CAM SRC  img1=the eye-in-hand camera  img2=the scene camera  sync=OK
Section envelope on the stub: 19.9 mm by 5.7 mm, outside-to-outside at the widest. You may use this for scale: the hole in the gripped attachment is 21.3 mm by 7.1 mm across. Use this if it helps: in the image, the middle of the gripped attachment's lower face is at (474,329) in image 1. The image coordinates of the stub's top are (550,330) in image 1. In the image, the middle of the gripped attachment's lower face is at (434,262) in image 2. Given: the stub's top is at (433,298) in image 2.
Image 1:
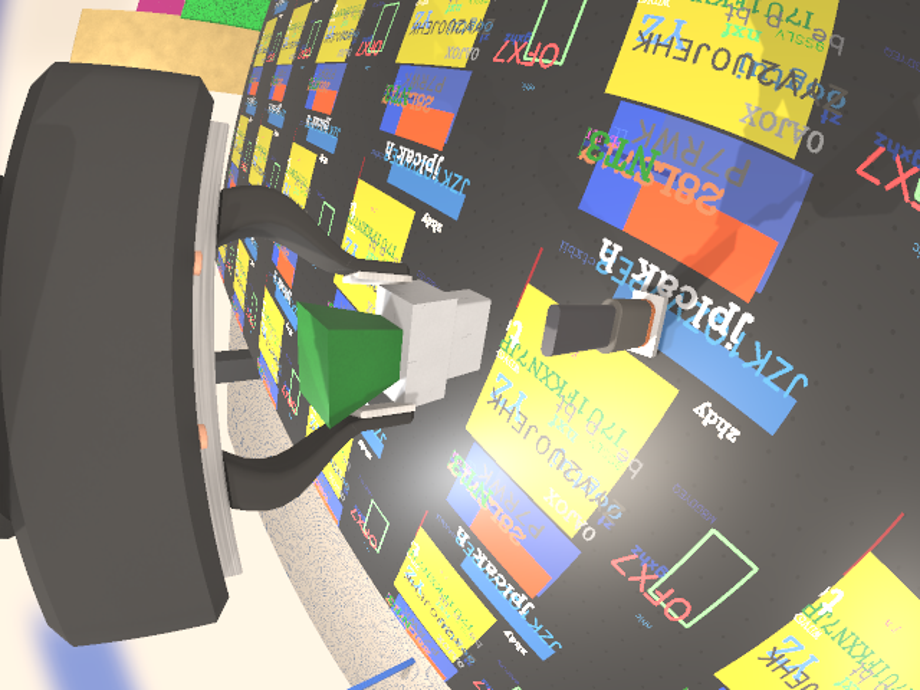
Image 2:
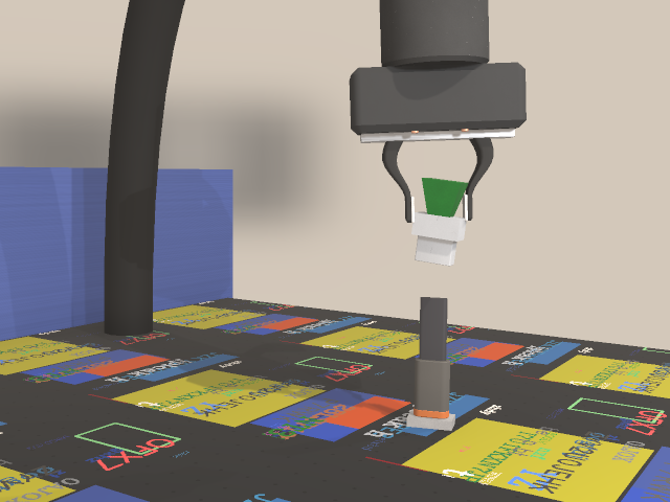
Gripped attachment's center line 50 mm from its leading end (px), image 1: (339,358)
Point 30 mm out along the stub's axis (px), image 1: (495,335)
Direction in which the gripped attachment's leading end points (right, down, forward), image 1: [0.75, -0.18, 0.63]
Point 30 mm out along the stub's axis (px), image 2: (434,256)
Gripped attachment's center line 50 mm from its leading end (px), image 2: (443,192)
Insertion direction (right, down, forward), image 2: [-0.01, 1.00, 0.10]
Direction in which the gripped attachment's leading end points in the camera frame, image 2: [-0.12, 0.98, 0.13]
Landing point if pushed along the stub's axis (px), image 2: (433,300)
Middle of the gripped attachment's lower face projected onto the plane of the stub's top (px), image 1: (524,326)
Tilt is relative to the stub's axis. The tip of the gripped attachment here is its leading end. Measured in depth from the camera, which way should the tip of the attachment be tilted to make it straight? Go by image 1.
Away from the camera
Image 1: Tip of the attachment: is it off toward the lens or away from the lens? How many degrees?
Toward the lens, 2°
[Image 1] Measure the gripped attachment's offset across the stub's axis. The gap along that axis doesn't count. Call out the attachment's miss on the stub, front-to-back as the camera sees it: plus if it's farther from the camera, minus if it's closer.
+12.1 mm
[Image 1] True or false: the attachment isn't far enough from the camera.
False
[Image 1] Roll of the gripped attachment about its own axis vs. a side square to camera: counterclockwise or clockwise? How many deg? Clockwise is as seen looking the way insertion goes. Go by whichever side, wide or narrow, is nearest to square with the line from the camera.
Clockwise, 30°
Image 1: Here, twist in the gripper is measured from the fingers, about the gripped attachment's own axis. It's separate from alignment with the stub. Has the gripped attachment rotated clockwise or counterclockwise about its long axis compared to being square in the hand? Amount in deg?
Clockwise, 24°
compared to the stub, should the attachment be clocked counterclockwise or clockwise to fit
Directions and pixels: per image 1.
counterclockwise
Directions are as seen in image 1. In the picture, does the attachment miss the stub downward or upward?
It misses upward in the picture.
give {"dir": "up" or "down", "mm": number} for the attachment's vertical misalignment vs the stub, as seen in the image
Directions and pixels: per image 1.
{"dir": "up", "mm": 2.3}
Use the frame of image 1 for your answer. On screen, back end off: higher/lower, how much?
Lower, 6°
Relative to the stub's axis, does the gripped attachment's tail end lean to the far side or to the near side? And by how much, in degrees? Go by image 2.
Near side, 1°
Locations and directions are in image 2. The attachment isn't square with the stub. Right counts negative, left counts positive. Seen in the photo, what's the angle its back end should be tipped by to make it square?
6°
